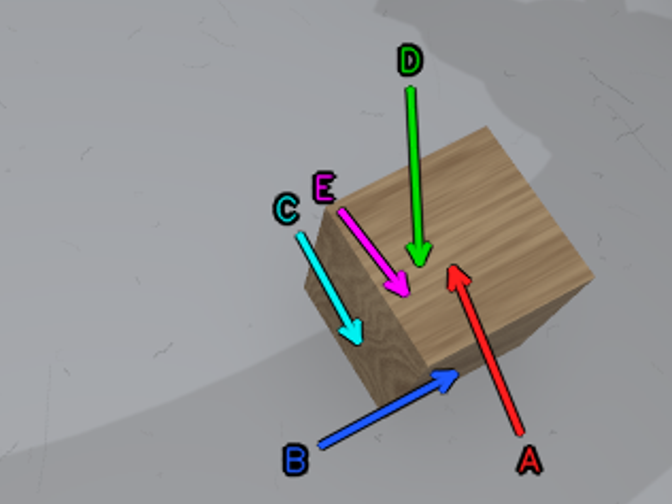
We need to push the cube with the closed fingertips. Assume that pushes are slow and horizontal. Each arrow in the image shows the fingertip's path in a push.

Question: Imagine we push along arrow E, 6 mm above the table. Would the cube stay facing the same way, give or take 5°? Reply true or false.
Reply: true
